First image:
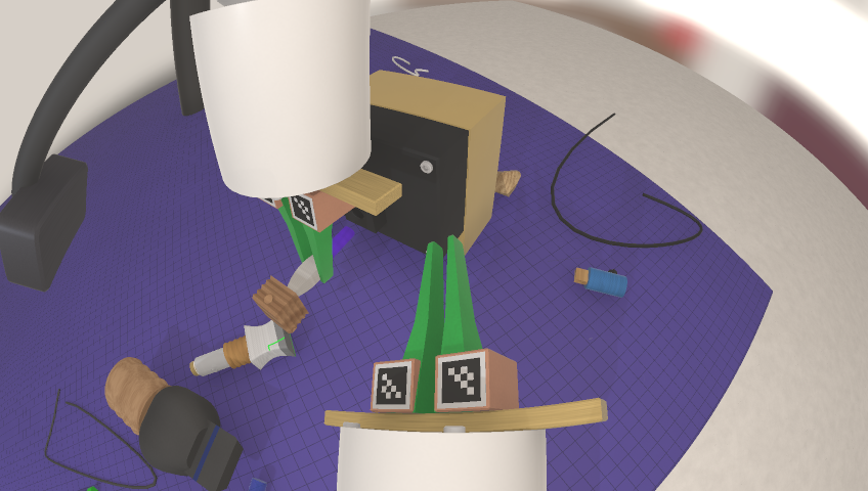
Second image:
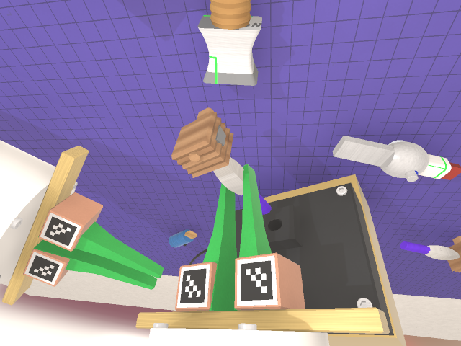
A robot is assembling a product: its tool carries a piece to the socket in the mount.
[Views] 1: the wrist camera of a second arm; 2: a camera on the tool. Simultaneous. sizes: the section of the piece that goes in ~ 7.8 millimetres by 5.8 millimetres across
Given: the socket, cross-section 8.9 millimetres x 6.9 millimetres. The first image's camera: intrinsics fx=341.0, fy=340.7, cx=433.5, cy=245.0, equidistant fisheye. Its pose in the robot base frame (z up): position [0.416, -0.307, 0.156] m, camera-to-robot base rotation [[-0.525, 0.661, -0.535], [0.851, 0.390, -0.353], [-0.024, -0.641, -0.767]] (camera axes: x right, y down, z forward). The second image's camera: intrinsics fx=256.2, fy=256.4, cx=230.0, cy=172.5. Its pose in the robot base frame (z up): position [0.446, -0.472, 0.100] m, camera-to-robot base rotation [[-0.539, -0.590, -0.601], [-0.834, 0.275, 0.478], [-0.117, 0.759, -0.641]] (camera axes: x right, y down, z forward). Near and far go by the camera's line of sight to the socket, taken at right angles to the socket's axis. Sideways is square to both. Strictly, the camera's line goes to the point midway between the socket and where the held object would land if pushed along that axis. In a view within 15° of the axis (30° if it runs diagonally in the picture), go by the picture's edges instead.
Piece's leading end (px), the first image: (349, 230)
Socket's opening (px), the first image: (357, 213)
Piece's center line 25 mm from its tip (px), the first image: (319, 261)
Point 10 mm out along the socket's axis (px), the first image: (345, 225)
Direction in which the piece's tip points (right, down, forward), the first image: [0.51, -0.67, 0.54]
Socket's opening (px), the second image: (274, 224)
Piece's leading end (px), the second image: (265, 209)
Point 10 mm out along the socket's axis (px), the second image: (266, 215)
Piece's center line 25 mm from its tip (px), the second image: (241, 185)
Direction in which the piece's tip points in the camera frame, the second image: [0.55, 0.58, 0.59]
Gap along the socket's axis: 9 mm
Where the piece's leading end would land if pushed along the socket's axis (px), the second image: (272, 218)
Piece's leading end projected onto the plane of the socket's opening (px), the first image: (360, 219)
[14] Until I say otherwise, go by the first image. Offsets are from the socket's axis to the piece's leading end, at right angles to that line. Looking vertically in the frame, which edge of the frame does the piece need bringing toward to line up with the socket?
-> The top edge
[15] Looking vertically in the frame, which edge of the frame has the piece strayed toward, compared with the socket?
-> The bottom edge
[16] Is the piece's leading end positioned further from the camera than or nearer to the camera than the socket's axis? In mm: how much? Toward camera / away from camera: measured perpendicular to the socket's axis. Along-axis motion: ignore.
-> 3 mm further
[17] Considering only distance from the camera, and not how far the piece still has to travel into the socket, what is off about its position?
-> It is too far from the camera
